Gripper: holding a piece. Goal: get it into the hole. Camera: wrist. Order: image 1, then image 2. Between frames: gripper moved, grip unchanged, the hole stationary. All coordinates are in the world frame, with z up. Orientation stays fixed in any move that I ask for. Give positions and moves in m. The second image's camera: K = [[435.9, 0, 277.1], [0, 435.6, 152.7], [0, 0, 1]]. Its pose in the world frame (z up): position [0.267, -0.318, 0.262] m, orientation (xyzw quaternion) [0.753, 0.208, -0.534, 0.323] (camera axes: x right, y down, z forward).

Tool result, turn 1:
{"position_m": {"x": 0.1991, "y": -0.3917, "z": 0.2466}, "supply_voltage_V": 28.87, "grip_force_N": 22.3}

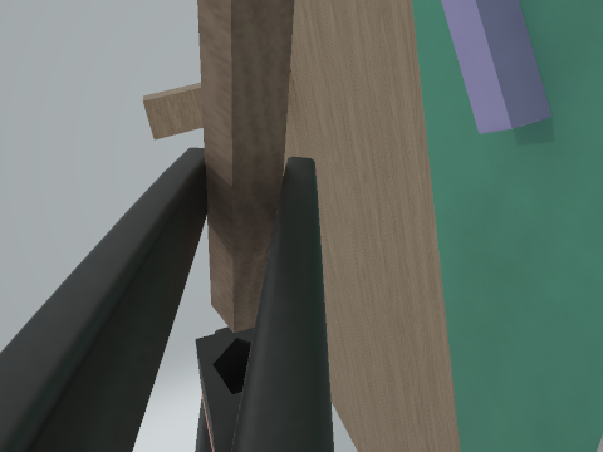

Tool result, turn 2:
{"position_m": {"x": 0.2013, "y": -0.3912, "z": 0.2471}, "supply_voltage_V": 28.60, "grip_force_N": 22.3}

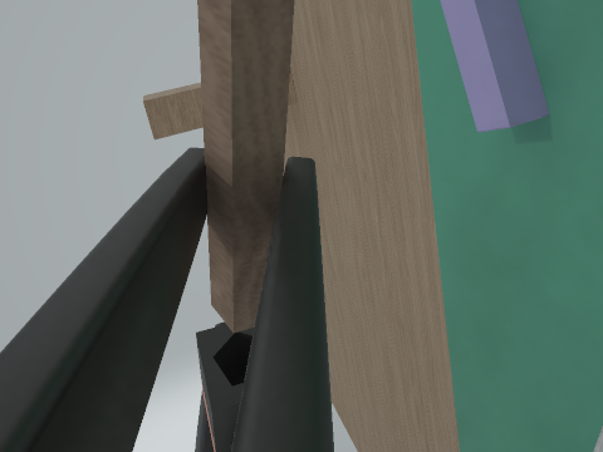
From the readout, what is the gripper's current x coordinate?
0.2013 m

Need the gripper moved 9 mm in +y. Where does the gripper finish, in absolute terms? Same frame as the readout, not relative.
{"x": 0.2013, "y": -0.3822, "z": 0.2471}
